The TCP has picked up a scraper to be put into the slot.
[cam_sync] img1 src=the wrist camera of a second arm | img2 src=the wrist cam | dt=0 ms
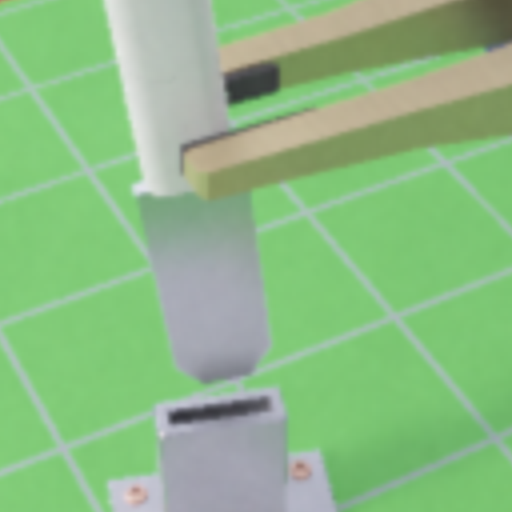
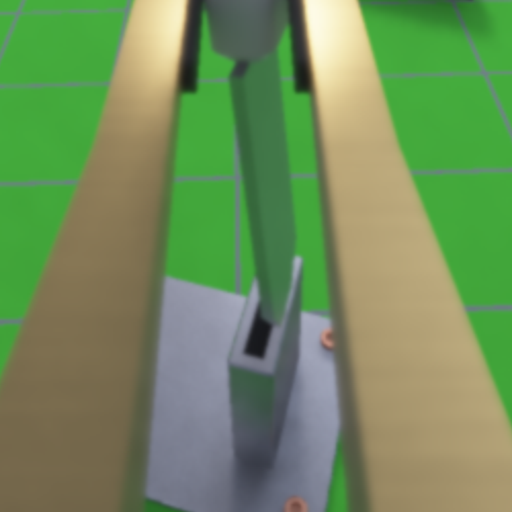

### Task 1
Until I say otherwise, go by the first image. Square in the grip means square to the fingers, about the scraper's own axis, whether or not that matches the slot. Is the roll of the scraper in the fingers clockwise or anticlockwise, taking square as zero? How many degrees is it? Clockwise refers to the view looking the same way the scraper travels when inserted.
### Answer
clockwise, 16°
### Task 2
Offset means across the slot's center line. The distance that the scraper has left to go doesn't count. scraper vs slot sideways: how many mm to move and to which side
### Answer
1.5 mm, left
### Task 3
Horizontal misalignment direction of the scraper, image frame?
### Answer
right
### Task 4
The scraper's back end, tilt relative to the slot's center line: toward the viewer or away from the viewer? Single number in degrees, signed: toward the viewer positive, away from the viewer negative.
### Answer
8
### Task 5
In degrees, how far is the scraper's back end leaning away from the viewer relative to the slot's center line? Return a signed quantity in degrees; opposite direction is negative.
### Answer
-8
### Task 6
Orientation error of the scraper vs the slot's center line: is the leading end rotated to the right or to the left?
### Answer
right
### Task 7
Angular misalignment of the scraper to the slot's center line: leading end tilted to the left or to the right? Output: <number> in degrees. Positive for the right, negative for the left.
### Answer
5
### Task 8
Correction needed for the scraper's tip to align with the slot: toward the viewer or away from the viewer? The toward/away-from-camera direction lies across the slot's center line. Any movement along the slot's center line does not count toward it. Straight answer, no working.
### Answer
toward
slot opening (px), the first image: [220, 410]
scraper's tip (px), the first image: [227, 377]
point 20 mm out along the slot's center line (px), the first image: [217, 337]
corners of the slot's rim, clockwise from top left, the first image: [166, 410], [270, 395], [274, 411], [169, 426]
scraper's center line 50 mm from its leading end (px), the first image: [195, 202]
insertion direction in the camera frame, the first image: [0.03, 0.69, 0.72]
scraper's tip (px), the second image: [283, 305]
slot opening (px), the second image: [267, 306]
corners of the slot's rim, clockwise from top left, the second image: [270, 259], [290, 263], [263, 359], [242, 353]
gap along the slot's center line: 0.50 cm
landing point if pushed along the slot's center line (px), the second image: [283, 321]
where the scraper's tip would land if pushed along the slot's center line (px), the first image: [227, 395]
